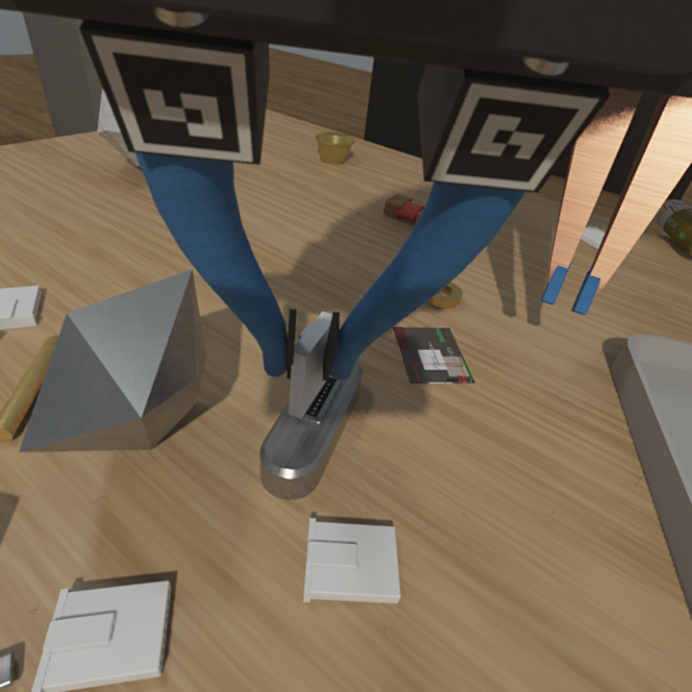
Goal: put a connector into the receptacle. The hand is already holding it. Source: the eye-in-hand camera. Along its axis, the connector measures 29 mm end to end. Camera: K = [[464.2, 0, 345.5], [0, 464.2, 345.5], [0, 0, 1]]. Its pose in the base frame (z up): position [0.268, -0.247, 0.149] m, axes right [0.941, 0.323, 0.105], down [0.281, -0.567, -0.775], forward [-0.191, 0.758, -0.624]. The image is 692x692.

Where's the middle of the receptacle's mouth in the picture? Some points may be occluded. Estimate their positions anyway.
(321, 395)

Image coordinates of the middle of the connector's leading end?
(308, 395)

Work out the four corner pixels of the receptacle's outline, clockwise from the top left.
(325, 375), (337, 379), (316, 417), (303, 413)

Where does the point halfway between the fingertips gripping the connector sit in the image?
(308, 366)

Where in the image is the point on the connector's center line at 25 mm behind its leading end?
(313, 342)

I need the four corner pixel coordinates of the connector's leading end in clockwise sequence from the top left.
(315, 374), (327, 379), (301, 419), (288, 414)

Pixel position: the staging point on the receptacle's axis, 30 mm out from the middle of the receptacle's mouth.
(327, 336)

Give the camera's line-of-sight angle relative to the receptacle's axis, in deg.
45 degrees

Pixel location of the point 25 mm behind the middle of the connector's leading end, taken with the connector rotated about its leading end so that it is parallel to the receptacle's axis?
(313, 342)

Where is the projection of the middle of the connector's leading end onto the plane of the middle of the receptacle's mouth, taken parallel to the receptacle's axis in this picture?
(307, 416)

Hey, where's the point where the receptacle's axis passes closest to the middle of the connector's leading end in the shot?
(323, 375)

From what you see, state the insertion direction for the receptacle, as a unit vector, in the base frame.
[0.00, 0.00, -1.00]

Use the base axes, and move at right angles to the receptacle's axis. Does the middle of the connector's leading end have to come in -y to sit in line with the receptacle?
No

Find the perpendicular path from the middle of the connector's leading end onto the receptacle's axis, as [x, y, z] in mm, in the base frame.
[0.7, 12.7, 0.0]

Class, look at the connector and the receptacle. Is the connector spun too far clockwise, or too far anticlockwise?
clockwise

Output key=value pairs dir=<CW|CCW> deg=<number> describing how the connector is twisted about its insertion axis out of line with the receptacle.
dir=CW deg=3

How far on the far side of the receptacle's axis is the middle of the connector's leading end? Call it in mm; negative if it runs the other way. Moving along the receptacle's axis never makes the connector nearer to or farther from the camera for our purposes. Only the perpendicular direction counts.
-11.8

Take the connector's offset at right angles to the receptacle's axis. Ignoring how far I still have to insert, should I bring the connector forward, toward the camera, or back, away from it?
I should bring it back.

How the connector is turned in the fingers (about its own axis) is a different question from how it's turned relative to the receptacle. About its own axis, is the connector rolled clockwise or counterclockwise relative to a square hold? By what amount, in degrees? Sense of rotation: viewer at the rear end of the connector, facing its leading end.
Clockwise, 25 degrees
